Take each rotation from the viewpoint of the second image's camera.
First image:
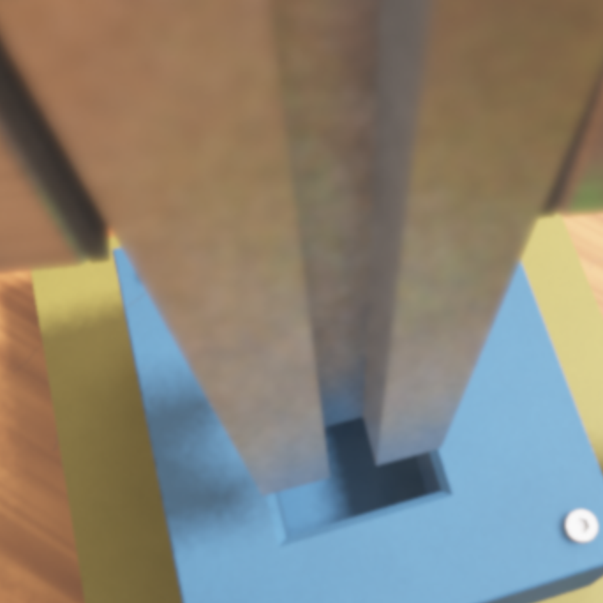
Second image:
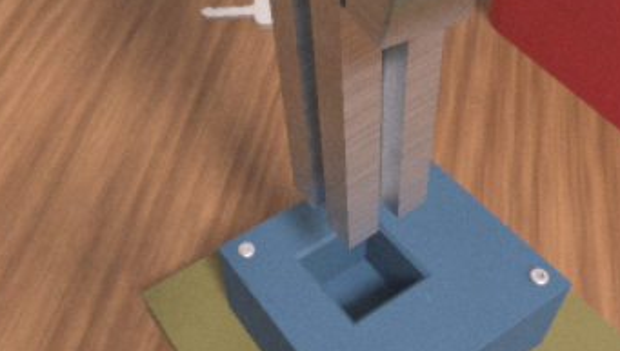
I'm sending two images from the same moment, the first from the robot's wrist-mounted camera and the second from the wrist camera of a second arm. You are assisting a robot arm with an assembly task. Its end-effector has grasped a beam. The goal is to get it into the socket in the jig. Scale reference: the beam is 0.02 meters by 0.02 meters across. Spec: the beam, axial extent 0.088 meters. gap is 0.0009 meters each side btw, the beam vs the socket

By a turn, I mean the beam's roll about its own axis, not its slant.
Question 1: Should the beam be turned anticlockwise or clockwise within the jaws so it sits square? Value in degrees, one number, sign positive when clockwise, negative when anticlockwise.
9

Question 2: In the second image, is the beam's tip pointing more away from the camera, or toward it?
away
